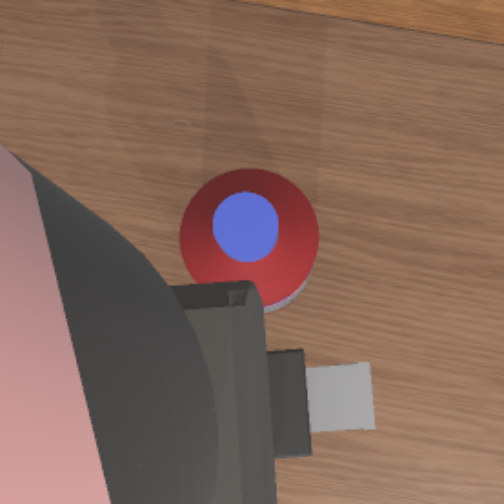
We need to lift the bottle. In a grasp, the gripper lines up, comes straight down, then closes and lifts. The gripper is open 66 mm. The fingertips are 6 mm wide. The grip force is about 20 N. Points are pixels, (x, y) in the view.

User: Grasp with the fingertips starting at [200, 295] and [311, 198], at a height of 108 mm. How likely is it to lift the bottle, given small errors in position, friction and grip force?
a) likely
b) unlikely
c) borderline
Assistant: c
